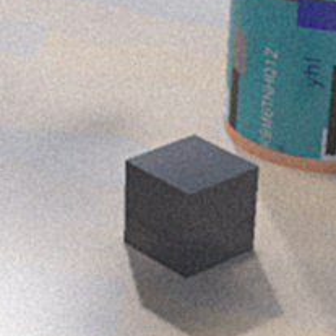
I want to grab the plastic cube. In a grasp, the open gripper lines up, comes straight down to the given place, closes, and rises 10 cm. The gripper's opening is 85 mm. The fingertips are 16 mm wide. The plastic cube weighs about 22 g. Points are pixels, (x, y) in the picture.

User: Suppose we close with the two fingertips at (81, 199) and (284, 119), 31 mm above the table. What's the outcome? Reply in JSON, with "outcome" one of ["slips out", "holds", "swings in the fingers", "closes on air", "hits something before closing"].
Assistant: {"outcome": "closes on air"}
